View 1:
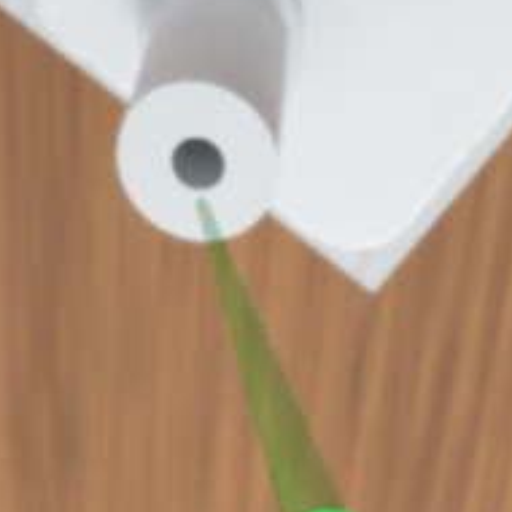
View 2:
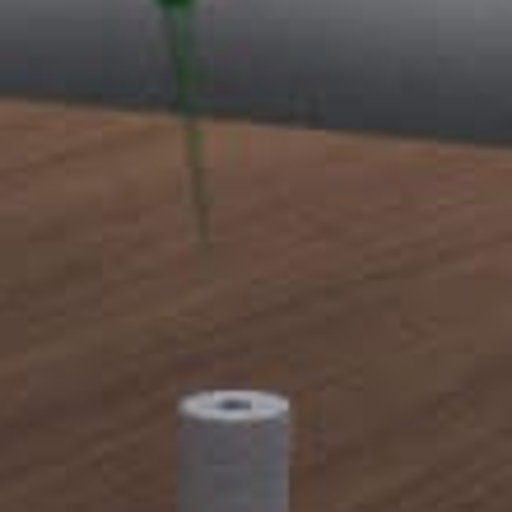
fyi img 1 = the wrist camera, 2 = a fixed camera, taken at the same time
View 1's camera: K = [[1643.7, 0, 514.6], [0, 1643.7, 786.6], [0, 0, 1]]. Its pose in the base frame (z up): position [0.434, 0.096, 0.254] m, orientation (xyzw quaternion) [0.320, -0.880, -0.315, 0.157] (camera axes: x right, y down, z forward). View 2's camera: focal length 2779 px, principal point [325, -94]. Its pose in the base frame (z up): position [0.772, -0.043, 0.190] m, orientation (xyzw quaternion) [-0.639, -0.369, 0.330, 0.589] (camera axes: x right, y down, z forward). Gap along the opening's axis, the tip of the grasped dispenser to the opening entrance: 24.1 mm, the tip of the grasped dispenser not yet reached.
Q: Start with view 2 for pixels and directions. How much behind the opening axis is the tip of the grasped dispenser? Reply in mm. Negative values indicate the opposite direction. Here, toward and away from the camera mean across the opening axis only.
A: -4.2
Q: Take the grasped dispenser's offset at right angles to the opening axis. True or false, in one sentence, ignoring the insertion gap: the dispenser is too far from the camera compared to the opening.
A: False, it is not too far from the camera.
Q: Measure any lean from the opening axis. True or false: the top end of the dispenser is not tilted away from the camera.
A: False
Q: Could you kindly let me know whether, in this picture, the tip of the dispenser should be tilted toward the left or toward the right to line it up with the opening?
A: The tip should be tilted toward the left.
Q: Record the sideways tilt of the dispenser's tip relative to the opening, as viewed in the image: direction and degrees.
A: Right, 8°
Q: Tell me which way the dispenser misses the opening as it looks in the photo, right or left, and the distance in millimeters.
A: Left, 4.3 millimeters
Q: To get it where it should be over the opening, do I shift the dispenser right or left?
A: right
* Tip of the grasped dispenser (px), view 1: [200, 200]
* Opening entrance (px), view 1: [198, 163]
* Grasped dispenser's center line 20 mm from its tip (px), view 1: [255, 353]
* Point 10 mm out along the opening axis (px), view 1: [191, 200]
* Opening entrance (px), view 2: [235, 405]
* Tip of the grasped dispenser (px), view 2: [208, 256]
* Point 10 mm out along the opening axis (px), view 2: [235, 341]
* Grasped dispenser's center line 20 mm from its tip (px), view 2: [192, 128]
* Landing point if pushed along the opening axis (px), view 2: [207, 412]
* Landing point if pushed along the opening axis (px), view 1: [216, 111]
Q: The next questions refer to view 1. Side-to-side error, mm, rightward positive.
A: 0.9 mm
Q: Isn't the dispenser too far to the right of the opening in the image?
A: Yes
